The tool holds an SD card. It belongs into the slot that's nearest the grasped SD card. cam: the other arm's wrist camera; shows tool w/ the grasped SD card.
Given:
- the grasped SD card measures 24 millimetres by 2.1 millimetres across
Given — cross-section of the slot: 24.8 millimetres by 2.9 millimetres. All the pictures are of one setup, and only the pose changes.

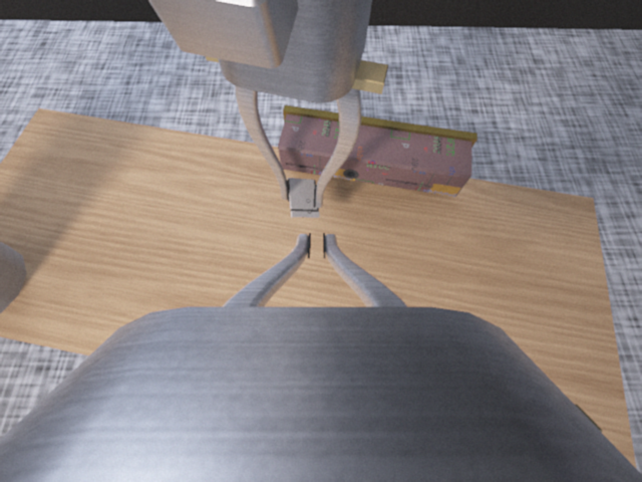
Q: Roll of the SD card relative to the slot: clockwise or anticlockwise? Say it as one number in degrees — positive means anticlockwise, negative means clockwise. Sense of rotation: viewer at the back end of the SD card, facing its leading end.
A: -27

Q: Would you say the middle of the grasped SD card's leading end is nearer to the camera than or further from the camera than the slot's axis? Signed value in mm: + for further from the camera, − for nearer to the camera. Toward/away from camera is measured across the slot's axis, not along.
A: 6

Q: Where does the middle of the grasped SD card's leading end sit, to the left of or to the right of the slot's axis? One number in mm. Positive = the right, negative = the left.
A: 3

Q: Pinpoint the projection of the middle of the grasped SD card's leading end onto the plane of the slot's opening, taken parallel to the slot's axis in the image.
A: [303, 171]

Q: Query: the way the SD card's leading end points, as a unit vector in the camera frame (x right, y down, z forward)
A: [-0.11, -0.98, 0.18]

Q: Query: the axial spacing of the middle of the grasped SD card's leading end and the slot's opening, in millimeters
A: 7 mm

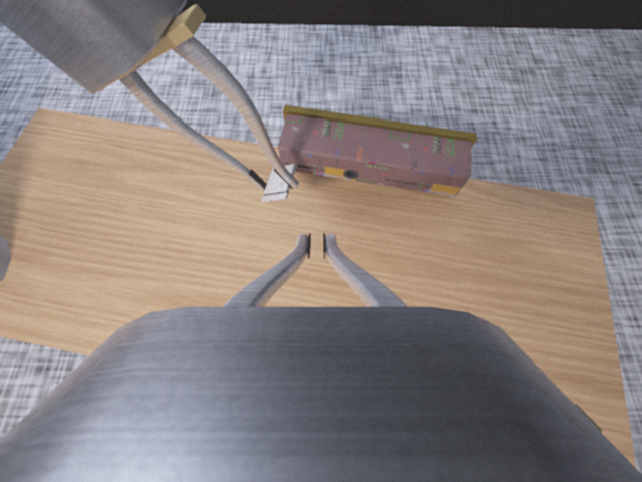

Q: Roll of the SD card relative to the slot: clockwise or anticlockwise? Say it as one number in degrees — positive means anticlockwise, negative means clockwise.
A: 32

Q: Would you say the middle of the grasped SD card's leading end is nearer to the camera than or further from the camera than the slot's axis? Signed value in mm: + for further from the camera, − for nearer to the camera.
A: 4

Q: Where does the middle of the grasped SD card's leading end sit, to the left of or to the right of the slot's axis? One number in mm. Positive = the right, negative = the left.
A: -13

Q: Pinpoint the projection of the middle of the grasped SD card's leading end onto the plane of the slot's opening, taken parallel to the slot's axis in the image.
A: [285, 164]

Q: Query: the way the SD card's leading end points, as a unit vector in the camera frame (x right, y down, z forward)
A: [0.23, -0.90, 0.38]

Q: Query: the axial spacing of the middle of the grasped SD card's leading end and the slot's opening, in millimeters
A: 1 mm

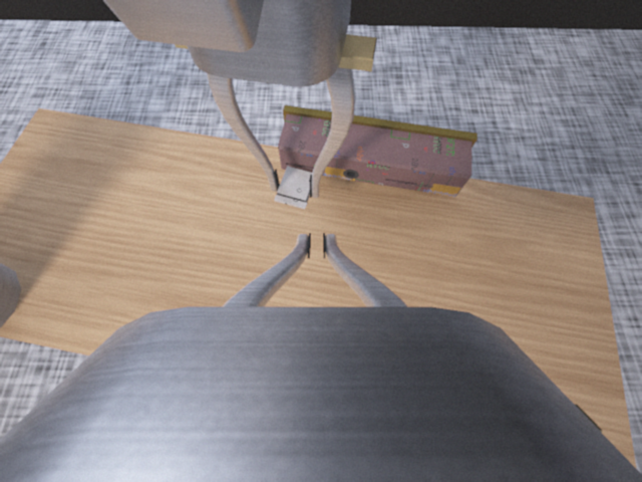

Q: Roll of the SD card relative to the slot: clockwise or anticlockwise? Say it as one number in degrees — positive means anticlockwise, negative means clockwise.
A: -3

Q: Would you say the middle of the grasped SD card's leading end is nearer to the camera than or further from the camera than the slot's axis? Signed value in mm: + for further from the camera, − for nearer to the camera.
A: -2

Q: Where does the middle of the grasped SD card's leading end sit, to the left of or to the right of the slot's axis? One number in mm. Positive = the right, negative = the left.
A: 1

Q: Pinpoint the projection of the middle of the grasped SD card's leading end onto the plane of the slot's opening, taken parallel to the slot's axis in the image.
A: [303, 165]

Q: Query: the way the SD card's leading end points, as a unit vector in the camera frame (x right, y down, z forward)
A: [0.26, -0.87, 0.41]

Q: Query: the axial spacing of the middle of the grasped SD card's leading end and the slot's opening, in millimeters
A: 5 mm

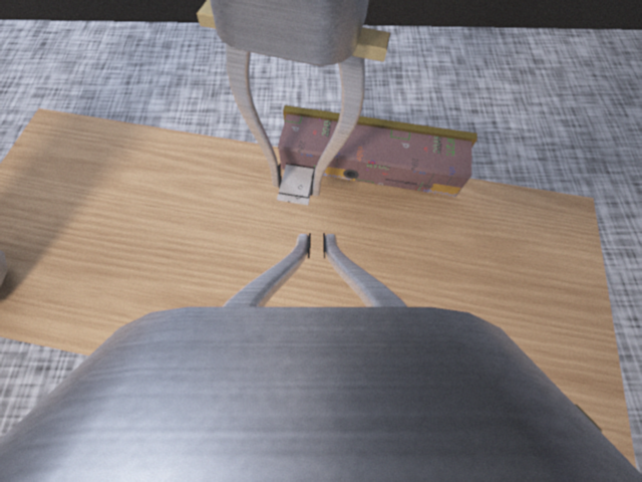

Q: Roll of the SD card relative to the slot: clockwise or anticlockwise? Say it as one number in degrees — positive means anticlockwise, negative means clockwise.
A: 0

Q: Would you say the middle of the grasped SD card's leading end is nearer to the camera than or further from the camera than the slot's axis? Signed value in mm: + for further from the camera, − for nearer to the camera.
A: 0

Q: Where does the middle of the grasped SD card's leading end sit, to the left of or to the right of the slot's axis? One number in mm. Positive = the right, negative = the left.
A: 0

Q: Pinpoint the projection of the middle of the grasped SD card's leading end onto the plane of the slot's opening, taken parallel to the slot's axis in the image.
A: [301, 166]

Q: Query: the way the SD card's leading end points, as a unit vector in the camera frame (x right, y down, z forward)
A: [0.18, -0.90, 0.39]

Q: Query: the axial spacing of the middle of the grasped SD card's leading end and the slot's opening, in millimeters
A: 1 mm
